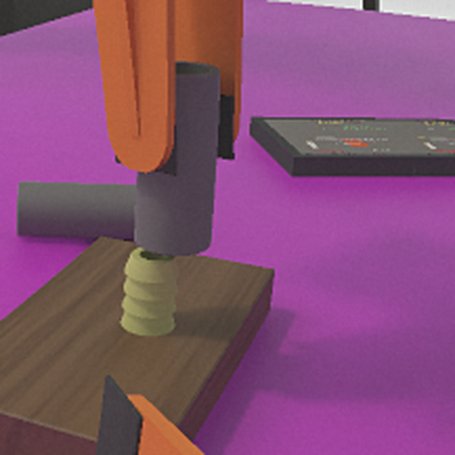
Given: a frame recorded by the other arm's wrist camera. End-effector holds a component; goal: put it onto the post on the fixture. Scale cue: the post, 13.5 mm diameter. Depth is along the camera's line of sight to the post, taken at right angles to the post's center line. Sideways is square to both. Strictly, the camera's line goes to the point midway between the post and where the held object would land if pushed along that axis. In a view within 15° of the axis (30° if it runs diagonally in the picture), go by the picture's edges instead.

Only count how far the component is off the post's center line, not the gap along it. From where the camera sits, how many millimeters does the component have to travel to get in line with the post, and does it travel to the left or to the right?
5 mm, to the left
